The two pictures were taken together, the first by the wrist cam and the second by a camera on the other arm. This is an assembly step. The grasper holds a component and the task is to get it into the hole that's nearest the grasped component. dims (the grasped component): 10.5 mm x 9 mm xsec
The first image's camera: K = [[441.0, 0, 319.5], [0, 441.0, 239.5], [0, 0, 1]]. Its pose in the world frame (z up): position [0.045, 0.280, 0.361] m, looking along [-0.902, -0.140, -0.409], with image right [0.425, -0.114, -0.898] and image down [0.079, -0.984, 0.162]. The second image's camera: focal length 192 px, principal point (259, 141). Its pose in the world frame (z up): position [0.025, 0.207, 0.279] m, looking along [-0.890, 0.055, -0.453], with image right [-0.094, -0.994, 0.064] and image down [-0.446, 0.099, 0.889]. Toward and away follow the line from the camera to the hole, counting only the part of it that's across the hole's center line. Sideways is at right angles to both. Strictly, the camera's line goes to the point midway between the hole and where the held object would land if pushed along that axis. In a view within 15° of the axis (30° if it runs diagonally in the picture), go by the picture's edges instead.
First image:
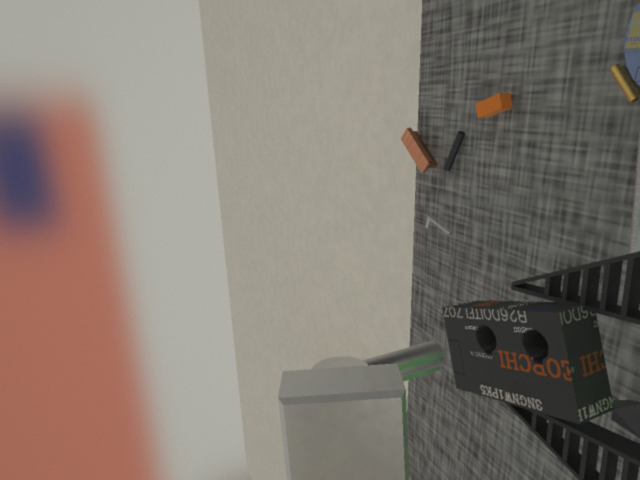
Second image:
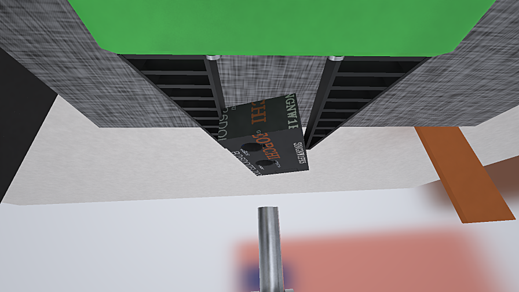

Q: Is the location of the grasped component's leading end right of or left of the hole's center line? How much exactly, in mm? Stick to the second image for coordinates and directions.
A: 0.0 mm
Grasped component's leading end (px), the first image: (435, 353)
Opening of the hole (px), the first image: (485, 338)
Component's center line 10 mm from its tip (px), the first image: (413, 359)
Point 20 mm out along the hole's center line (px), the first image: (444, 350)
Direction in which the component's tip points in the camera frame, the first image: [0.91, -0.13, 0.40]
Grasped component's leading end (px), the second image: (266, 207)
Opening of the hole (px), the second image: (264, 163)
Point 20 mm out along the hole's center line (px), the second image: (266, 199)
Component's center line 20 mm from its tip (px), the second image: (268, 252)
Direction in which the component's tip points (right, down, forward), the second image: [-0.04, -0.90, 0.44]
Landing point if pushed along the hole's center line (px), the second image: (264, 163)
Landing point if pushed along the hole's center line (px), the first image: (485, 338)
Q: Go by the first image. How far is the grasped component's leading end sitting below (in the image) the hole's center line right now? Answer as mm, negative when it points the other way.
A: 0.0
